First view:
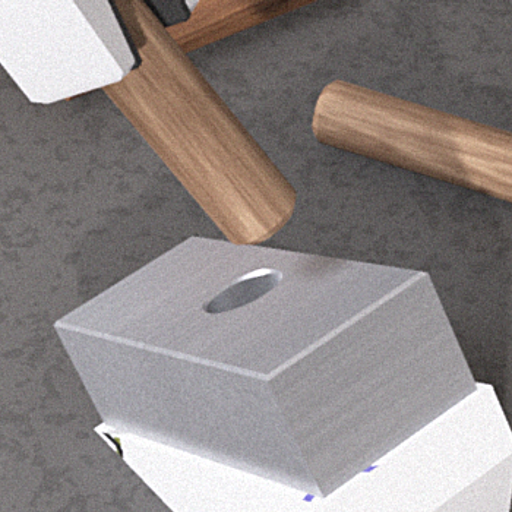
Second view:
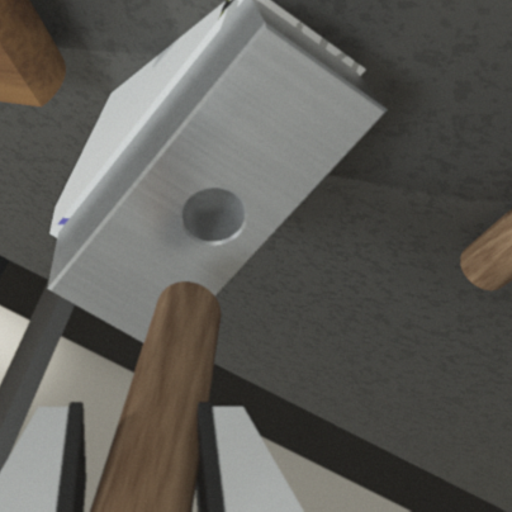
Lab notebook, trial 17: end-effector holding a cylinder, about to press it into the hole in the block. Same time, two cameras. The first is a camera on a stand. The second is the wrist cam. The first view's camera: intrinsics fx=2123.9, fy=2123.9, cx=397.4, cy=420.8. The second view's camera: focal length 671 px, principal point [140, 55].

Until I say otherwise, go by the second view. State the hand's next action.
Swing the cylinder's tail end 10.0 deg to the right and 10.9 deg away from the viewer, pivoting on its tip. Shift the cylinder 7.1 mm to the right and 11.6 mm toward the viewer. Then guide it straight in.
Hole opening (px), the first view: [242, 291]
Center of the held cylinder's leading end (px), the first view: [268, 223]
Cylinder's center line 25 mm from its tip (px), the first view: [165, 97]
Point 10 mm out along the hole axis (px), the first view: [215, 235]
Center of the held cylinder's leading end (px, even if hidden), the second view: [189, 306]
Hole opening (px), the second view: [213, 216]
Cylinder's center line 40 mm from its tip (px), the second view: [151, 470]
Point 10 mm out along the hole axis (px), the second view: [219, 247]
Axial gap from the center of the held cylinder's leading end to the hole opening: 11.5 mm
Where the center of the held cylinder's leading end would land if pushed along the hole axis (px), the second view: [185, 268]
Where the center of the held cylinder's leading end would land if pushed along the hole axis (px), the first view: [299, 289]
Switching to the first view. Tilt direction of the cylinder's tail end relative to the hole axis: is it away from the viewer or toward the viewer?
Toward
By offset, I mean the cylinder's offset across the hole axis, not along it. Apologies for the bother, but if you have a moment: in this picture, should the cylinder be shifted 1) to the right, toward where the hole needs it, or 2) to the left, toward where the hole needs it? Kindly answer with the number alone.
2
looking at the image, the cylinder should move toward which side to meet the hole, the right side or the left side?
the left side
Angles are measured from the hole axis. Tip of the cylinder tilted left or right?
Right
